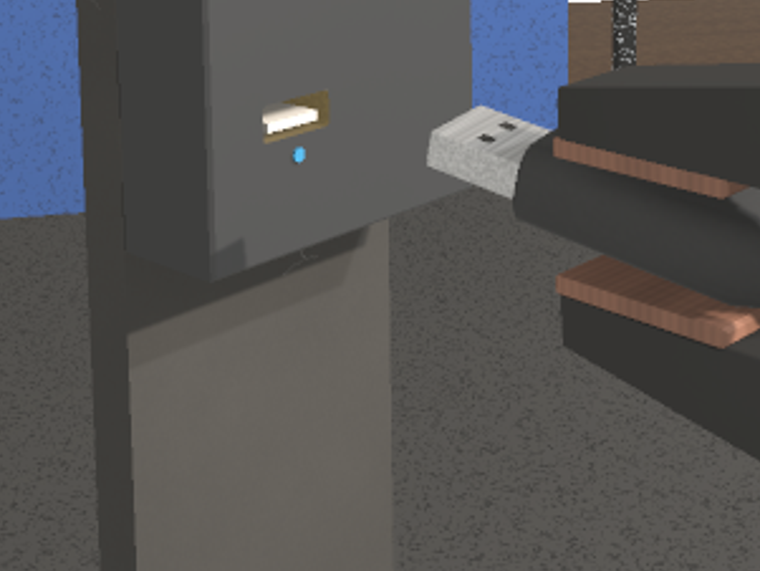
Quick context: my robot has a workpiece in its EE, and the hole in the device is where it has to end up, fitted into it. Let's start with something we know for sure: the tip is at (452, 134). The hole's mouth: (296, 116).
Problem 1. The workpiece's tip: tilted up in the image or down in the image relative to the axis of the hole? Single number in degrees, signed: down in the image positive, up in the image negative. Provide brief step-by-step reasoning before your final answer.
Tip at (452, 134)
30 mm back along its center line: (689, 223)
If it were straight, that would be at (673, 182)
The difference has a component of 36.6 px down in the image
At about 9.37 px/mm, that's 36.6 / 9.37 = 3.9 mm
Its tail end leans asin(3.9 / 30) = 7° that way, so its tip points up in the image
Final answer: -7
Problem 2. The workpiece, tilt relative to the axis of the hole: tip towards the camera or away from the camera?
Towards
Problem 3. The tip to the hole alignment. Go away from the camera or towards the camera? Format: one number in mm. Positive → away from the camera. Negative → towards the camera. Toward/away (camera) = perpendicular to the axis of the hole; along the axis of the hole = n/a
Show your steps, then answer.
Tip at (452, 134), hole at (296, 116)
Gap along the axis ≈ 31.4 mm
Pushed straight in, it lands at (271, 93)
Its miss has a component of 30.1 px towards the camera
Scale that way ≈ 5.14 px/mm
Offset = 30.1 / 5.14 = 5.9 mm
Final answer: 5.9
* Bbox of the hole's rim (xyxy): [262, 89, 329, 144]
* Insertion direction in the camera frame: [-0.71, -0.08, 0.70]
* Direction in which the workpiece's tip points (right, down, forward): [-0.81, -0.26, 0.52]
